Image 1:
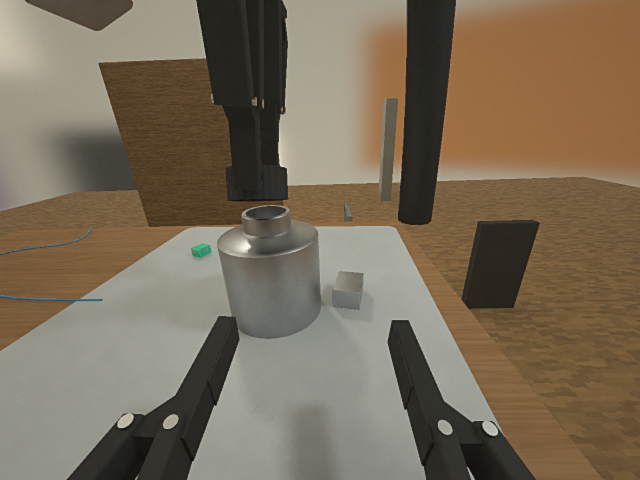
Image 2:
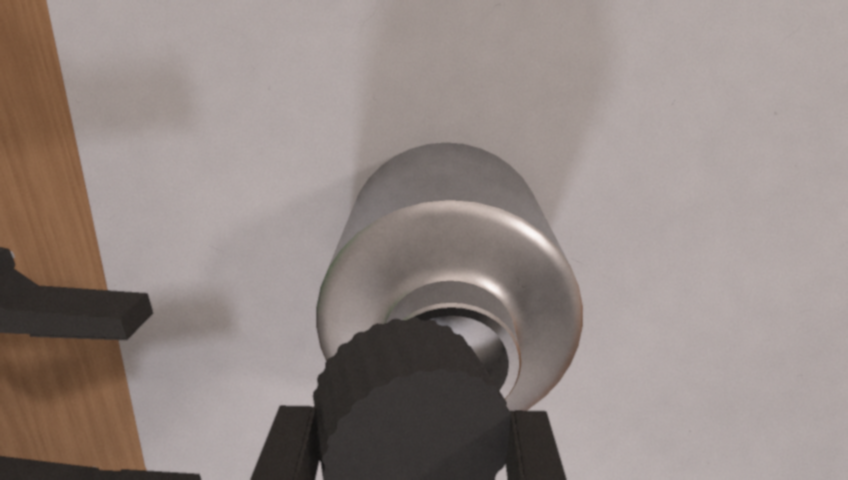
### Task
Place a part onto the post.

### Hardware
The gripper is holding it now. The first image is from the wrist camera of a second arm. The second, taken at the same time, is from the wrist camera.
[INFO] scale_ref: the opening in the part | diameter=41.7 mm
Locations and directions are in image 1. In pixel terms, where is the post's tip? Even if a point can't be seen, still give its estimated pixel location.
x=266, y=211
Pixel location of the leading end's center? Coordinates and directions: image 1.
x=258, y=200
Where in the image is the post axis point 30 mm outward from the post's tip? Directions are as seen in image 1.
x=261, y=175
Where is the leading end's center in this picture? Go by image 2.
x=399, y=393
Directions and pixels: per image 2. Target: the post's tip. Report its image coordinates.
x=450, y=366
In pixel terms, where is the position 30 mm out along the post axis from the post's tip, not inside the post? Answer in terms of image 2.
x=453, y=439
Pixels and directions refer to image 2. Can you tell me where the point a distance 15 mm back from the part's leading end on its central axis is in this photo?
x=413, y=429
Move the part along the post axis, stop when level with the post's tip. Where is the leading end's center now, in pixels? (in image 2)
x=402, y=363
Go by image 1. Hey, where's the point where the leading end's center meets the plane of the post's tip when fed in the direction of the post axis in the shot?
x=260, y=216
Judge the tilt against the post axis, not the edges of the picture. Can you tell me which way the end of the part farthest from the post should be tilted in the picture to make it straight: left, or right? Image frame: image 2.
Left
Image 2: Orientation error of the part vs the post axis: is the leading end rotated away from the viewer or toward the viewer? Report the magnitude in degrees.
1° away
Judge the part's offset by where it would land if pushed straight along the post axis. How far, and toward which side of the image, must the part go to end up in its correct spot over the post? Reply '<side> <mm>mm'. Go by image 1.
right 4.7mm
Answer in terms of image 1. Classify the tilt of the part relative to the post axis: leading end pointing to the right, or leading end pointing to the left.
Left
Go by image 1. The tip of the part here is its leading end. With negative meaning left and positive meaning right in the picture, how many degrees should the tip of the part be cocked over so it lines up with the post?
4°
